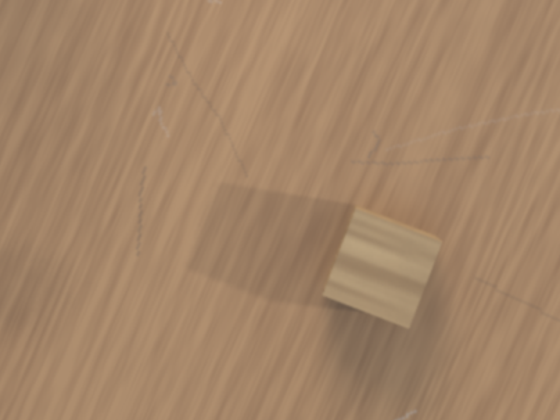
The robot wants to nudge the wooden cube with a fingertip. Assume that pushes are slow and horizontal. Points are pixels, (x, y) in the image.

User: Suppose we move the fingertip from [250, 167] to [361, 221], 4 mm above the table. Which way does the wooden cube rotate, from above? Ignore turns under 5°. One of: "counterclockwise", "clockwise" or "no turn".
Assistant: clockwise

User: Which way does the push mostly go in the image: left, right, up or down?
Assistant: right
